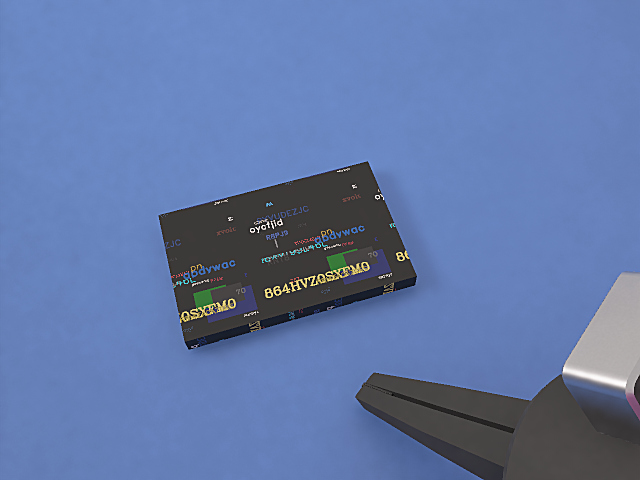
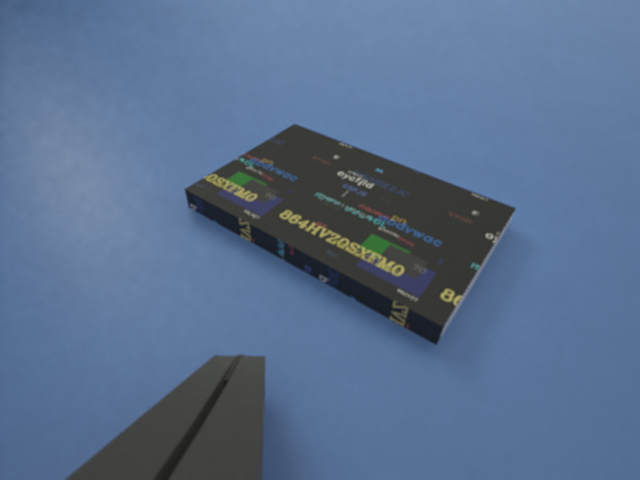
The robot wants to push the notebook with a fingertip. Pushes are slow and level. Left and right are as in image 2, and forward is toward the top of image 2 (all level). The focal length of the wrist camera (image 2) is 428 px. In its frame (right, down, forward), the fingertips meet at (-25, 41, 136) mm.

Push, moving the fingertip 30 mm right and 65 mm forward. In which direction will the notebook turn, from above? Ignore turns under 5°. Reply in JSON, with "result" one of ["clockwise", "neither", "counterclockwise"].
{"result": "neither"}

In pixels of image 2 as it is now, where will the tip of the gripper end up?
(330, 235)

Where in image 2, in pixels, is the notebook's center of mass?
(348, 207)
